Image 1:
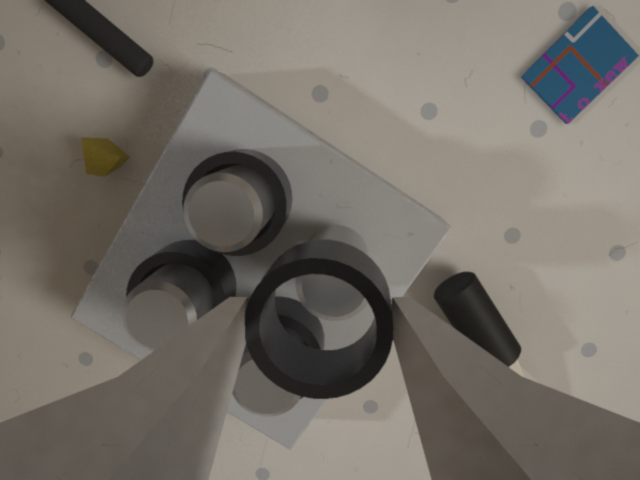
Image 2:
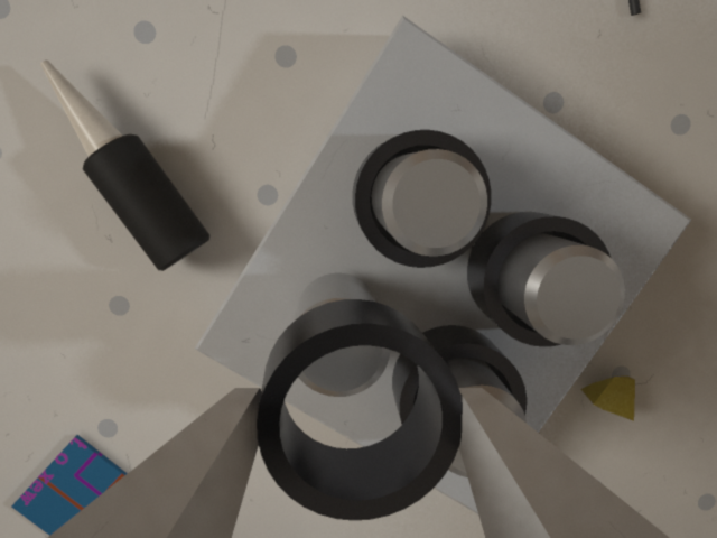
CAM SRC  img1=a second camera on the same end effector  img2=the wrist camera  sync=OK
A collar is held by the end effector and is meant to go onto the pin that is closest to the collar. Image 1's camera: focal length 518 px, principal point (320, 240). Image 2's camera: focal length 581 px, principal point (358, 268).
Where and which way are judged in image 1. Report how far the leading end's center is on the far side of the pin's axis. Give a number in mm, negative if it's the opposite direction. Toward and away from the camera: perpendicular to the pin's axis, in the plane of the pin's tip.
-0.9
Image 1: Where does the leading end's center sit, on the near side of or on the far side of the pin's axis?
near side
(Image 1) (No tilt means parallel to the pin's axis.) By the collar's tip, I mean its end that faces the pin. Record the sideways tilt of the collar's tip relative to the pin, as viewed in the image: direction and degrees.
Right, 3°
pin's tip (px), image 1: (334, 286)
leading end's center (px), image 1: (325, 302)
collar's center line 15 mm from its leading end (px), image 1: (318, 325)
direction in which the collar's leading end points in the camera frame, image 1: [0.10, -0.22, 0.97]
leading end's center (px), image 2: (351, 384)
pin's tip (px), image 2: (339, 350)
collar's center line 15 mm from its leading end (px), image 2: (360, 417)
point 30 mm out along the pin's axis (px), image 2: (342, 407)
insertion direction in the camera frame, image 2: [-0.05, -0.17, 0.98]
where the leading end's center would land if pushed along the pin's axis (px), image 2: (348, 355)
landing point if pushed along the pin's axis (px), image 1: (327, 282)
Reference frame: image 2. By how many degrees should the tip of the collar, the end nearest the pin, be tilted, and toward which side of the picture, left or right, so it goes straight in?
3° to the right
